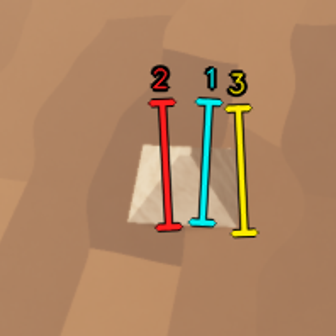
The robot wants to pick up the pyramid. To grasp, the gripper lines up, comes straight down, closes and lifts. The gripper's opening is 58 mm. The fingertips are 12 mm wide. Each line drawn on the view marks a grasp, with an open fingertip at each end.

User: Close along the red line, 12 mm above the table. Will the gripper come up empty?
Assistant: Yes
